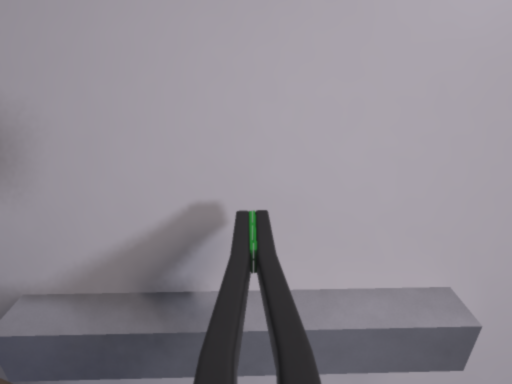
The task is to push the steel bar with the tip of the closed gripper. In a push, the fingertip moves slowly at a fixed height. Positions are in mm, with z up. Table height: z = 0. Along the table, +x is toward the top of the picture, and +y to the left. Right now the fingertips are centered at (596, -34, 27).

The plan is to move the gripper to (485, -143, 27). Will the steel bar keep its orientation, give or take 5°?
No.

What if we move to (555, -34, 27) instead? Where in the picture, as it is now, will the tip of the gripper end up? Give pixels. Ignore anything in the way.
(252, 288)

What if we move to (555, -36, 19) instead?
(256, 278)

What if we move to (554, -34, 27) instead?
(252, 290)

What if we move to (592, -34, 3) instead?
(251, 205)

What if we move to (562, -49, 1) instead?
(277, 247)

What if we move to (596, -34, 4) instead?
(251, 200)
